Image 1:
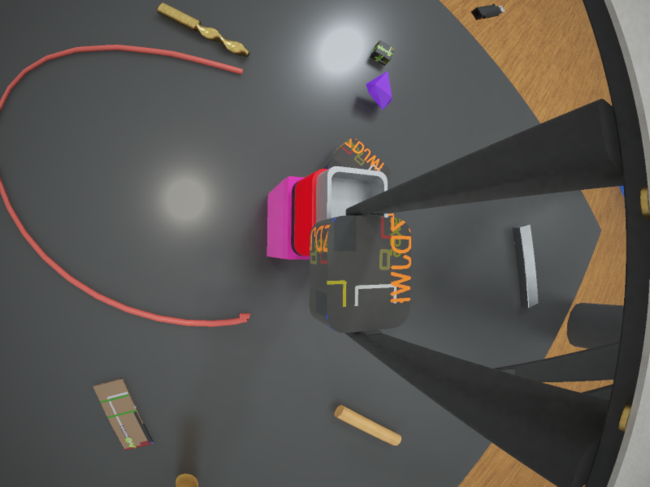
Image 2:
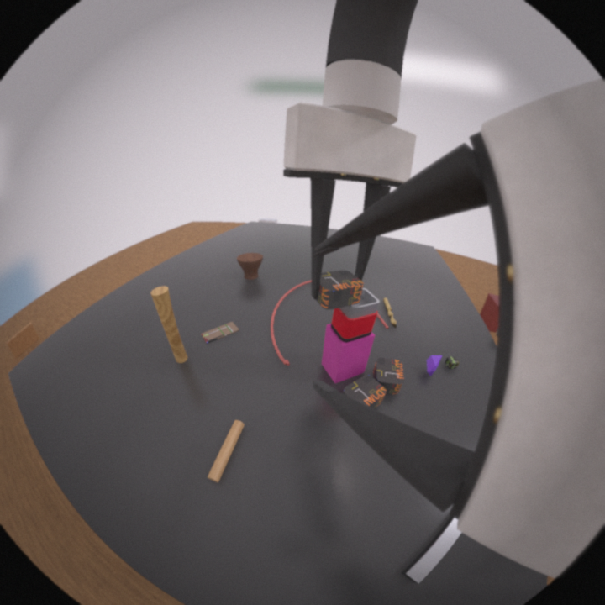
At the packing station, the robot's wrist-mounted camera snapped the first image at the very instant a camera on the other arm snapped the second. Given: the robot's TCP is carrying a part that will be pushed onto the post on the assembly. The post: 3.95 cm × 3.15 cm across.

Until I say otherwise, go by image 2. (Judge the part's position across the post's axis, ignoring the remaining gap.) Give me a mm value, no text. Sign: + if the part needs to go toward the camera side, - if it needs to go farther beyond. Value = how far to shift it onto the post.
-12.7
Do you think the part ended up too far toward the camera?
Yes
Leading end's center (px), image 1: [348, 270]
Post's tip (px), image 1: [358, 210]
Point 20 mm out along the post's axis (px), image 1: [381, 206]
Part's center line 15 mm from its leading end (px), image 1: [363, 273]
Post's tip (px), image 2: [359, 297]
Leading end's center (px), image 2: [335, 297]
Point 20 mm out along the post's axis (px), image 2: [362, 281]
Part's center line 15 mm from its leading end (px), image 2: [337, 285]
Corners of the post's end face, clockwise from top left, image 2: [336, 292], [364, 287], [381, 302], [352, 309]
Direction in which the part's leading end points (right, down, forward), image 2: [-0.05, 0.84, 0.55]
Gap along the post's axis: 1.8 mm
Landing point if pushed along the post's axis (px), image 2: [335, 298]
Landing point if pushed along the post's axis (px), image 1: [347, 270]
